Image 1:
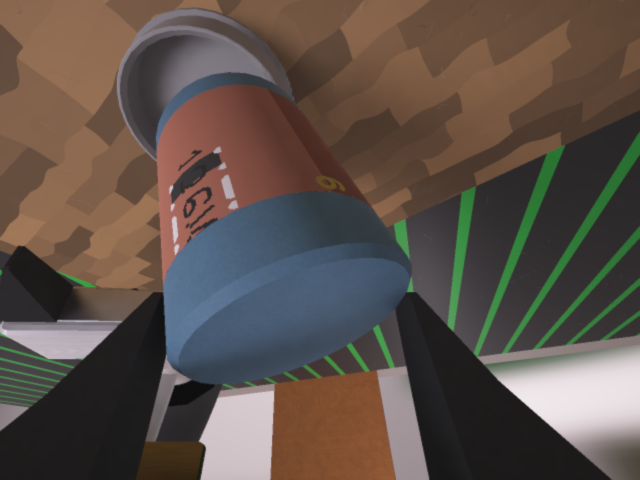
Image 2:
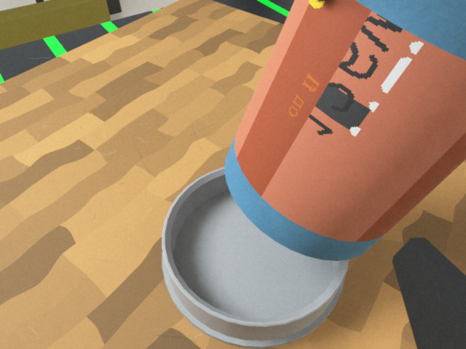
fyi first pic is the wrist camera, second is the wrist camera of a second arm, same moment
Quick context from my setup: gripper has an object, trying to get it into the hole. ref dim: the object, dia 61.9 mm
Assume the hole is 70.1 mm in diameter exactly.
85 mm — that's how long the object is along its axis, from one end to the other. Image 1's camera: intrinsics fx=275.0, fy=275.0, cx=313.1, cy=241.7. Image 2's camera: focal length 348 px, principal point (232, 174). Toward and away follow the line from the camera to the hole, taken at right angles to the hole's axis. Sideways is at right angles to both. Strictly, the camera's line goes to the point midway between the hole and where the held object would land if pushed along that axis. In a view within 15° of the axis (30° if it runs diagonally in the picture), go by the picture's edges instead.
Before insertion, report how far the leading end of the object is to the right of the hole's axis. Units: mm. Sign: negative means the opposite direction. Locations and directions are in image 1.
+15
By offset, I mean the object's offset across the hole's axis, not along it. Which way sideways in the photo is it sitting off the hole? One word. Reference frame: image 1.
right
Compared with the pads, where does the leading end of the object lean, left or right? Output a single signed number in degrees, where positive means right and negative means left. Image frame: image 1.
-19
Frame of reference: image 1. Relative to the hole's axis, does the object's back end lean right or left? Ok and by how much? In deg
Right, 17°
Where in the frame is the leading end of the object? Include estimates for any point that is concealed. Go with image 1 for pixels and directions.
(238, 150)
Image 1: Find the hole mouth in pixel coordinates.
(209, 125)
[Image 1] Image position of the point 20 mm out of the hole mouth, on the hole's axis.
(200, 149)
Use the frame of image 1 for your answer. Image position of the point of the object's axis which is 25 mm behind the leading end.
(251, 186)
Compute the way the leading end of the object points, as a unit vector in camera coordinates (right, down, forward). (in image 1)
[-0.36, -0.73, 0.58]
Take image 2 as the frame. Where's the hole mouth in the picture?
(255, 230)
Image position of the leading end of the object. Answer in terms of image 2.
(300, 190)
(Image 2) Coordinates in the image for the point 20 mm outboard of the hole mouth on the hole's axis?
(259, 200)
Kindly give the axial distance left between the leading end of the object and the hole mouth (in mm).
21 mm
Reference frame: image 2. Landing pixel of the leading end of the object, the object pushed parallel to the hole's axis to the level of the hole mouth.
(292, 222)
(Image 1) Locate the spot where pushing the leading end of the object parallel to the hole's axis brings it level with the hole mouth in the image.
(244, 126)
